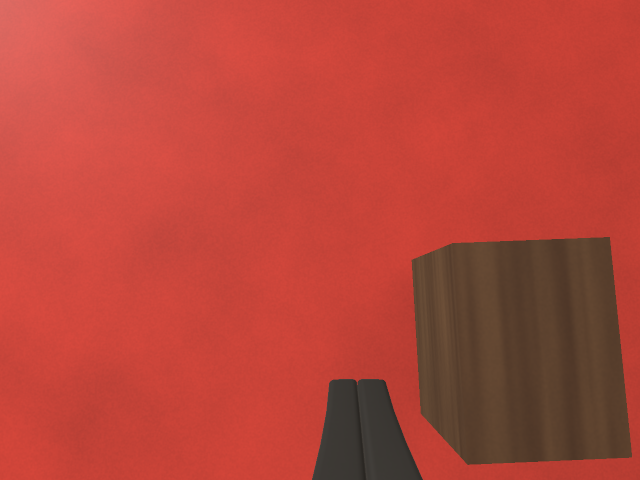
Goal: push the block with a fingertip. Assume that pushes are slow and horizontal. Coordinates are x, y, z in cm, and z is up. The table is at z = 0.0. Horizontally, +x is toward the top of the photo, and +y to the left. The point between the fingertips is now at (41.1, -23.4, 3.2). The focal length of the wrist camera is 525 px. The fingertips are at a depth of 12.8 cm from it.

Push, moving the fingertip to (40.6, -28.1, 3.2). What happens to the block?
It slides, and turns counterclockwise by about 55° (seen from above).

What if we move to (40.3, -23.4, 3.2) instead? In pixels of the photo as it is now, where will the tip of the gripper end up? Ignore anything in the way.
(357, 421)

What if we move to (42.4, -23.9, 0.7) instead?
(368, 329)

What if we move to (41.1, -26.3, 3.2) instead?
(476, 388)

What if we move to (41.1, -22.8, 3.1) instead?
(334, 387)
